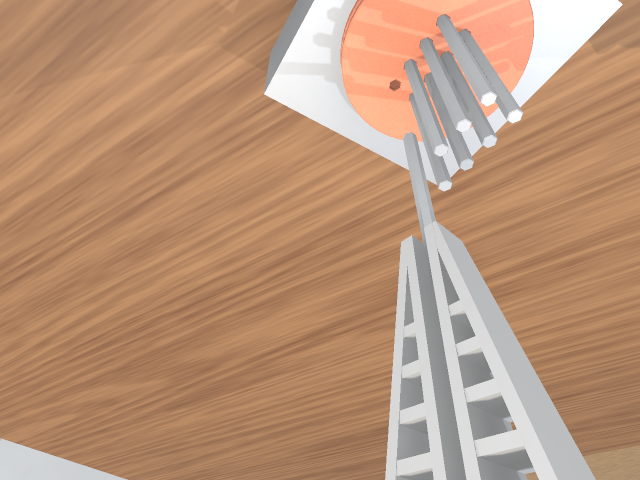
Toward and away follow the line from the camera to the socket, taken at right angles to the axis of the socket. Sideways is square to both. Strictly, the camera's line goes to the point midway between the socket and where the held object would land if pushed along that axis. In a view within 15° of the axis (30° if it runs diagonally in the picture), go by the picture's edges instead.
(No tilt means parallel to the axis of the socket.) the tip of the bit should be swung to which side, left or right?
left
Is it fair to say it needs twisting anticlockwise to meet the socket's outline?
Yes
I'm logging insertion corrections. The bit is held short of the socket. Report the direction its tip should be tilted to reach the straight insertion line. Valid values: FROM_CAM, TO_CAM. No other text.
FROM_CAM
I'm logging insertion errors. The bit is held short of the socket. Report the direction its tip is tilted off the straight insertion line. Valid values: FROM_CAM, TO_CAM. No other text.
TO_CAM
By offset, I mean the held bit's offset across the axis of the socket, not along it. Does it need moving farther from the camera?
No.
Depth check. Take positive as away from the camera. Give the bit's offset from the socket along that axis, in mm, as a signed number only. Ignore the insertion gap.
+0.9
